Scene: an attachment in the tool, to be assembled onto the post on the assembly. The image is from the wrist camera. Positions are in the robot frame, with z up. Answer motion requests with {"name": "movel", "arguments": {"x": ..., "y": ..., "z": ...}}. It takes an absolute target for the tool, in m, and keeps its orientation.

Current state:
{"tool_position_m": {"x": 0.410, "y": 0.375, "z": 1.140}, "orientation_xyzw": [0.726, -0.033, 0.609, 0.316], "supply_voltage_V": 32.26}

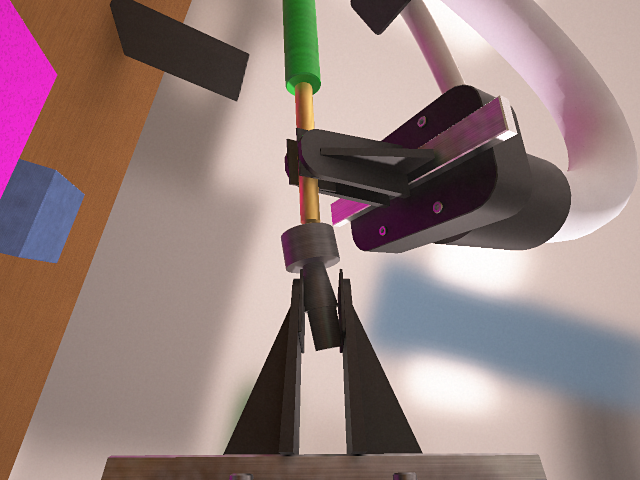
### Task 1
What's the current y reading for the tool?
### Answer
0.375 m
